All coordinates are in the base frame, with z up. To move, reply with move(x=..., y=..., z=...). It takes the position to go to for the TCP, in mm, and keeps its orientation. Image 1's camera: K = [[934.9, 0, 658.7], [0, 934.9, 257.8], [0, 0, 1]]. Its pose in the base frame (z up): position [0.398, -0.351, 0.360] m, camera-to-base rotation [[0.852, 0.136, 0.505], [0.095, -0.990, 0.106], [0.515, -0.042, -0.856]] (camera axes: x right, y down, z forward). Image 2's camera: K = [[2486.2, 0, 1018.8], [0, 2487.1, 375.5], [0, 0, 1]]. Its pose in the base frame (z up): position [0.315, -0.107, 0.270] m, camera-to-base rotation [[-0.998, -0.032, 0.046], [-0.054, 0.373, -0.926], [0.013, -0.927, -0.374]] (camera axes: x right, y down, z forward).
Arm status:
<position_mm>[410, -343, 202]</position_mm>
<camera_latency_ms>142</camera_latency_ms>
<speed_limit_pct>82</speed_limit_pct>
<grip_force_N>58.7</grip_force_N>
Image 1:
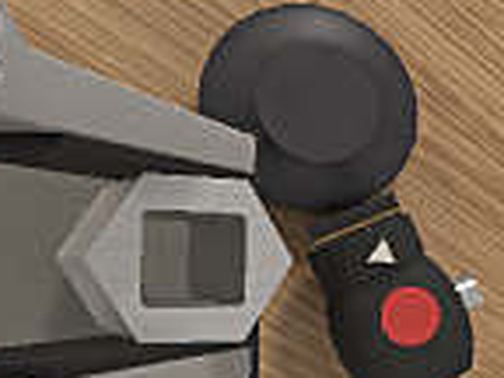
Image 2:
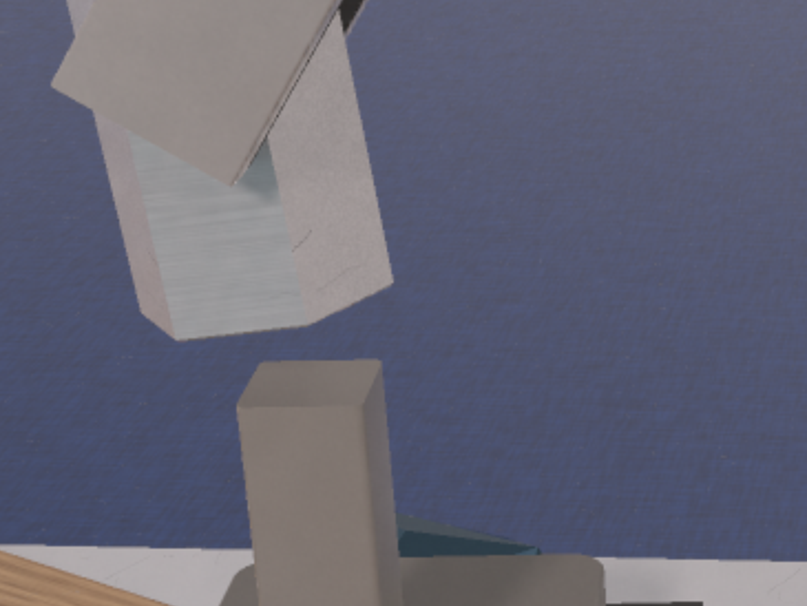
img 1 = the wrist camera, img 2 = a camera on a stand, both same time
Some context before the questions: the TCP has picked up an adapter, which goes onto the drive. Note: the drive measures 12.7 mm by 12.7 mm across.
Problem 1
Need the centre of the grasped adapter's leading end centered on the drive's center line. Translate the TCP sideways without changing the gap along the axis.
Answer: move(x=406, y=-341, z=202)
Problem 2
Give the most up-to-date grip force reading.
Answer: 58.7 N
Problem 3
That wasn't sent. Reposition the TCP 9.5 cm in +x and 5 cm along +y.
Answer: move(x=505, y=-293, z=202)
